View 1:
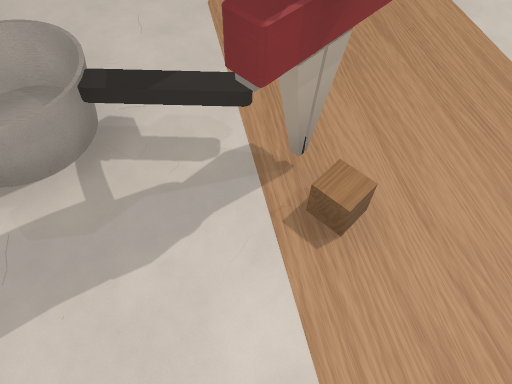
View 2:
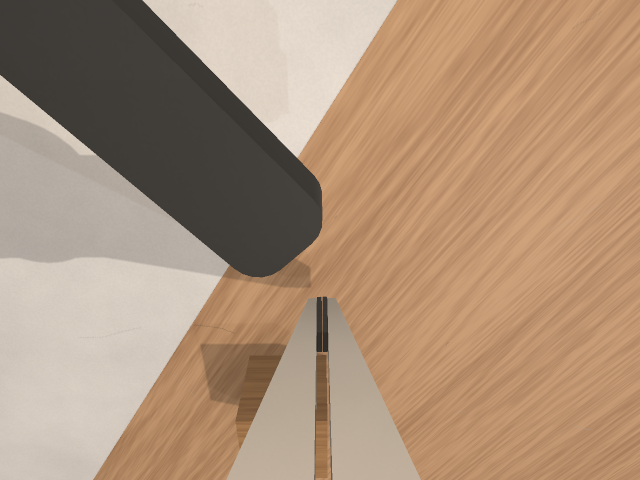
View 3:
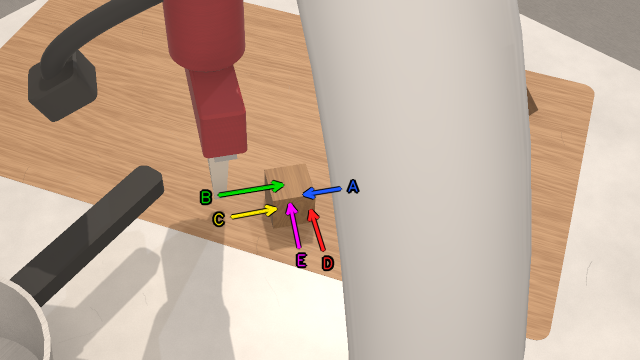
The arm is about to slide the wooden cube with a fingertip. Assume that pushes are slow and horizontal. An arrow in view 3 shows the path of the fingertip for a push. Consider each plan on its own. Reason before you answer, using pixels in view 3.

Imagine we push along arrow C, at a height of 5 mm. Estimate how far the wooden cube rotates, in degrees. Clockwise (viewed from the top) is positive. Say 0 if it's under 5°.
Center of mass: (289, 195)
Path: (232, 216) to (274, 208)
Looking along the push, its line passes 1 mm right of the center of mass.
That leaves almost no lever to turn it.
Answer: 0

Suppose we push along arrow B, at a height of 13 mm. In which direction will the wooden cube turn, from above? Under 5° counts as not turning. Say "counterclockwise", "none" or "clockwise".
Center of mass: (289, 195)
Path: (219, 195) to (281, 185)
Looking along the push, its line passes 14 mm left of the center of mass.
Pushing on the left turns it clockwise.
Answer: clockwise
